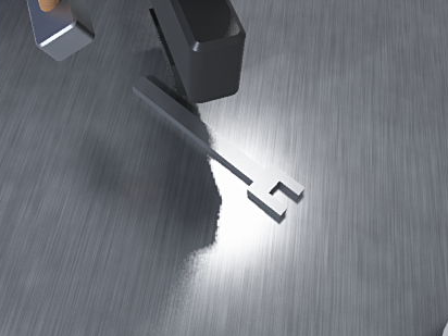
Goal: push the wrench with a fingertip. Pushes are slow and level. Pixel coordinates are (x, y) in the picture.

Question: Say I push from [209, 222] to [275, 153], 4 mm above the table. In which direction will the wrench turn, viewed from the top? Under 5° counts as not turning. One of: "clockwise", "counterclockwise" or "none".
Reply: counterclockwise
